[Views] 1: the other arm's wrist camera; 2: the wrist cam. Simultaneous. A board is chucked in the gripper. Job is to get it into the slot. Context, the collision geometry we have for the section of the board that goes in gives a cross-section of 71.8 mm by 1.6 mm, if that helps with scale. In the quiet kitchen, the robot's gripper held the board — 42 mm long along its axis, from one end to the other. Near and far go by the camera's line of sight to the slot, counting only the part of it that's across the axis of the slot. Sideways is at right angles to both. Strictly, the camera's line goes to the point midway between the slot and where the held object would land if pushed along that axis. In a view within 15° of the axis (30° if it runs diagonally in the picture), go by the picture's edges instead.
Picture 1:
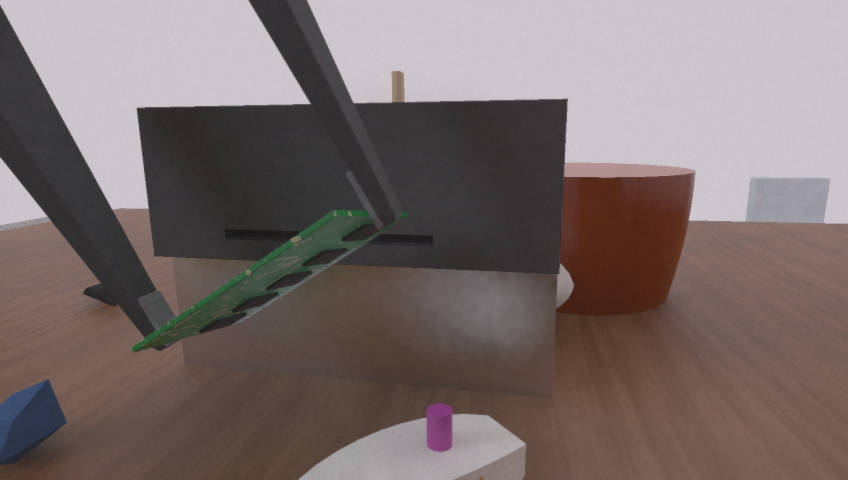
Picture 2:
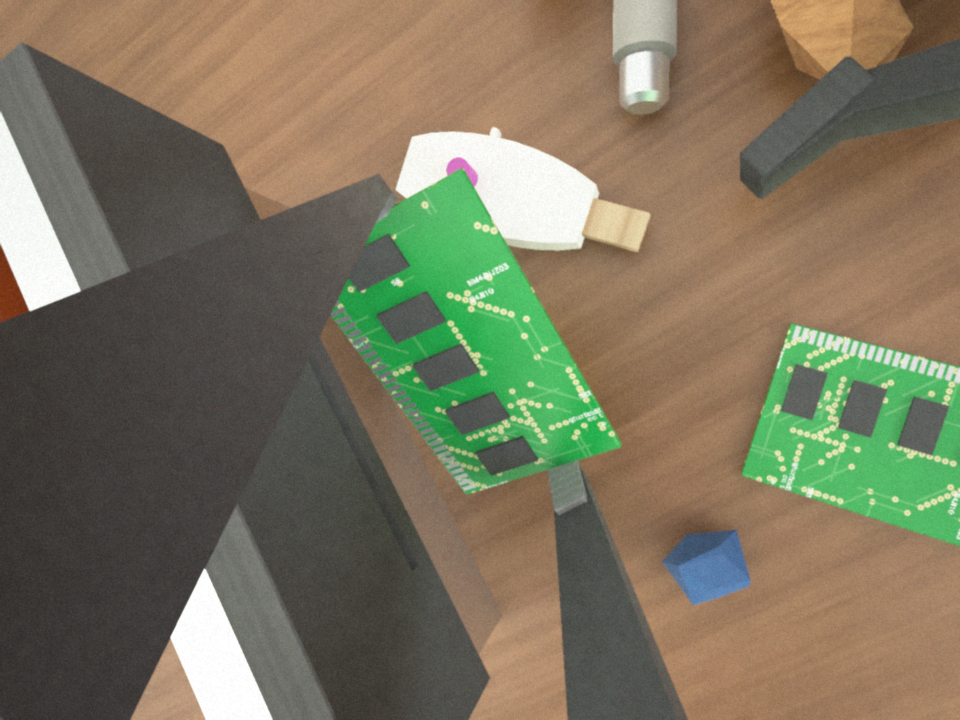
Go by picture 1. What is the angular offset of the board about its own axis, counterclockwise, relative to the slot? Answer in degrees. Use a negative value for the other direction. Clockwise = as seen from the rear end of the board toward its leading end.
+32

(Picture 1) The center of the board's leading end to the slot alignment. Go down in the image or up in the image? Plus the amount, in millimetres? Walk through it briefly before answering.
Leading end at (318, 271), slot at (324, 237)
Gap along the axis ≈ 9.5 mm
Pushed straight in, it lands at (329, 263)
Its miss has a component of 24.8 px down in the image
Scale that way ≈ 2.97 px/mm
Offset = 24.8 / 2.97 = 8.4 mm
Answer: 8.4 mm up

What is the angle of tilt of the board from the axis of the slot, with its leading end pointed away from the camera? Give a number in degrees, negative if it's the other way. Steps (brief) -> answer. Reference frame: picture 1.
If it were straight, the board would be seen about 28° from end-on
It's seen about 32° from end-on
Its rear end leans 32 - 28 = 4° away from the camera, so its leading end points towards the camera
Answer: -4

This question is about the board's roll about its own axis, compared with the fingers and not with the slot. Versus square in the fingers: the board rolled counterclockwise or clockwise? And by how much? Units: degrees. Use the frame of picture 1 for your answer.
3° counterclockwise

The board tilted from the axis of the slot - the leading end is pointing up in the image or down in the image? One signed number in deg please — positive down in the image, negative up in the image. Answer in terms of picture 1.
+12

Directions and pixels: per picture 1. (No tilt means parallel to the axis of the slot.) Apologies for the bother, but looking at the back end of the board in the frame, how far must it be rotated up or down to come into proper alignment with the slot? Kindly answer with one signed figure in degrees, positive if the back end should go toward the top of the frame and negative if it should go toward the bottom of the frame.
-12°
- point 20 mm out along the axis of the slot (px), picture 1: (298, 250)
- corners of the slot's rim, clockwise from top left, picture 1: (224, 228), (433, 235), (433, 247), (225, 239)
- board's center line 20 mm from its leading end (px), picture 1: (280, 277)
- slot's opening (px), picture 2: (339, 415)
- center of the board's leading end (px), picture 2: (388, 389)
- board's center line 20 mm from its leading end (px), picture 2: (460, 359)
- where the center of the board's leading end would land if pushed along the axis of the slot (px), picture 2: (355, 408)
